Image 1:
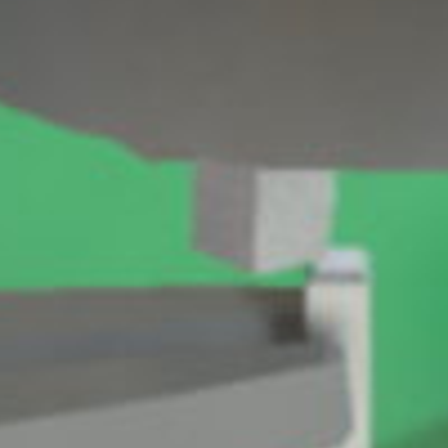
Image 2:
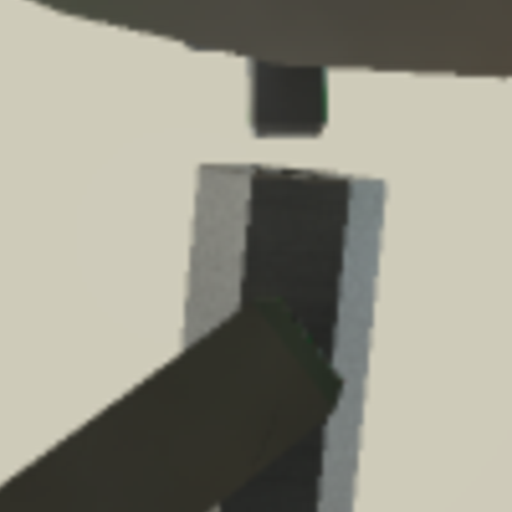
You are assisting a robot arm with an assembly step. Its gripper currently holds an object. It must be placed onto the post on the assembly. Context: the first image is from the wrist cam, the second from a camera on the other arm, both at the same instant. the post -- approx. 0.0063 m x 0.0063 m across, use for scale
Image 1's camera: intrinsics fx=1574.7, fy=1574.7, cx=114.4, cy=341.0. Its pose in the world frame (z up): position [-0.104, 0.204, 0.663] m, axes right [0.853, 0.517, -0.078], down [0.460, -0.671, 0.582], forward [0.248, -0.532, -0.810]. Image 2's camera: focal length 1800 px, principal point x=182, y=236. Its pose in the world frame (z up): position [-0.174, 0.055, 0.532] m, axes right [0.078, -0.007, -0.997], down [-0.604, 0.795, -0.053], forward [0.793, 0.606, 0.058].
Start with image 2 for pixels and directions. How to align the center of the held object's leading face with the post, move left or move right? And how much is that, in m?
0.0004 m left
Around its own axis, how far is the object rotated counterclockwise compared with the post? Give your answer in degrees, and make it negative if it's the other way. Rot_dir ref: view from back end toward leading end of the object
-3
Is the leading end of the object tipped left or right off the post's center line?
right
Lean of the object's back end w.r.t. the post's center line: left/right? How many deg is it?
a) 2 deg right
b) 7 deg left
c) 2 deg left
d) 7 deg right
b
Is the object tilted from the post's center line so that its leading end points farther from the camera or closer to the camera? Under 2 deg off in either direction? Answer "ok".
closer
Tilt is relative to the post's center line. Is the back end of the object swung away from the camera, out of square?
Yes
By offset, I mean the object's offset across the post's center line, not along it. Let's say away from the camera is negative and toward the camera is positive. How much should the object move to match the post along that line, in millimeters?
-7.1 mm
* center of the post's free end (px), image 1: x=336, y=260
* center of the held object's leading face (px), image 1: x=262, y=233
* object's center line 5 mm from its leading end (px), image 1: x=264, y=190
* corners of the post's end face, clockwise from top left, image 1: x=310, y=248, x=363, y=247, x=363, y=272, x=308, y=273
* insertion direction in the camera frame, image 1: [0.08, 0.86, 0.51]
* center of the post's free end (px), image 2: x=287, y=137
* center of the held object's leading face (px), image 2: x=293, y=171
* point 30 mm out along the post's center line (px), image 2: x=296, y=499
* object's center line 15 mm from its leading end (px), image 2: x=274, y=359
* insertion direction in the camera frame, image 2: [-0.02, -1.00, -0.01]
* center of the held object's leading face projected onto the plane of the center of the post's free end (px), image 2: x=292, y=133
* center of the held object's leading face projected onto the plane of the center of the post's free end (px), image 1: x=263, y=260
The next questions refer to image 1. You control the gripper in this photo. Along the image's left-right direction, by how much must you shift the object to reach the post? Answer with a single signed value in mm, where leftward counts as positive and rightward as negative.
-7.1 mm
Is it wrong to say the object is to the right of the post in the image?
Yes
